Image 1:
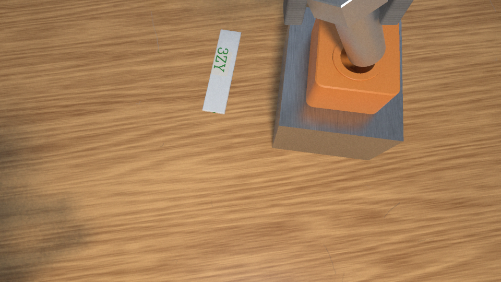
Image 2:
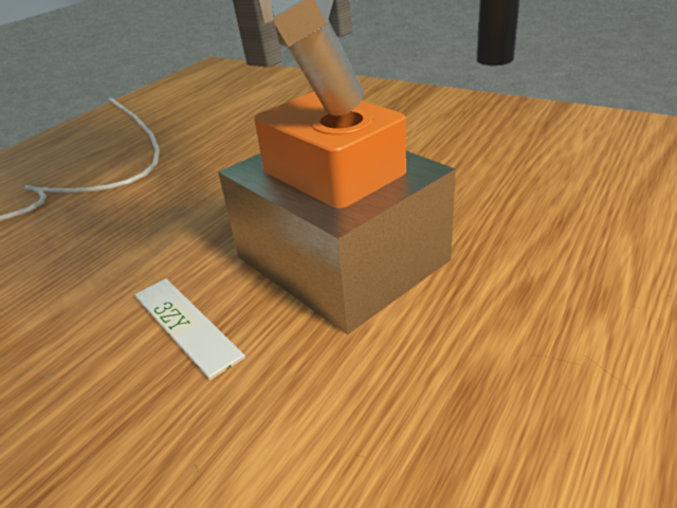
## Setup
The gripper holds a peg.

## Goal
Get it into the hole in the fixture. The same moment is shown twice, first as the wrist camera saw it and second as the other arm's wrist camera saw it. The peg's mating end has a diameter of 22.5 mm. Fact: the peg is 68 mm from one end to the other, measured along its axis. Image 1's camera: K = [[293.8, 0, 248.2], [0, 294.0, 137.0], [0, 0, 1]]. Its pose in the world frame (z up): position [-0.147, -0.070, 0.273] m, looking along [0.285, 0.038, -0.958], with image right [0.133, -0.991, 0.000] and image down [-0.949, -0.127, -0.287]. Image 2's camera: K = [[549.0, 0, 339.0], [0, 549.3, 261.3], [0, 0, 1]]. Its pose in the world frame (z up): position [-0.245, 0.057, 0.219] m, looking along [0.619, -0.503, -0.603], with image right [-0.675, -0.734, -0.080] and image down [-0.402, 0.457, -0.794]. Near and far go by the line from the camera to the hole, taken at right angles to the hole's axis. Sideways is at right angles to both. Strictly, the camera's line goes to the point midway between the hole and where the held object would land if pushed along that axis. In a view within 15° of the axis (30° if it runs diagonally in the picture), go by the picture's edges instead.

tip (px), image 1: (366, 50)
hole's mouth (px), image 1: (358, 57)
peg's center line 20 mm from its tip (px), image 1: (360, 32)
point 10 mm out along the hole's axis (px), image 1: (363, 49)
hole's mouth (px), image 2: (341, 119)
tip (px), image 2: (343, 98)
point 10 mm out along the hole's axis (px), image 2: (340, 101)
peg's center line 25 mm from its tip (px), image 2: (324, 63)
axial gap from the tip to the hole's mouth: 11.6 mm
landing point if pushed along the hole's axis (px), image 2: (345, 119)
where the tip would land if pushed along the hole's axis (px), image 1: (359, 60)
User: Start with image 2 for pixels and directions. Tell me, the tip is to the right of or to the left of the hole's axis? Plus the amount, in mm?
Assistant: 2.0 mm right
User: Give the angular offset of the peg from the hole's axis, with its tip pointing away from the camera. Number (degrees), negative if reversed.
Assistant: 21.8
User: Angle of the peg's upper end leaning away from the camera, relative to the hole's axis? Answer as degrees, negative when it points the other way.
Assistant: -21.8
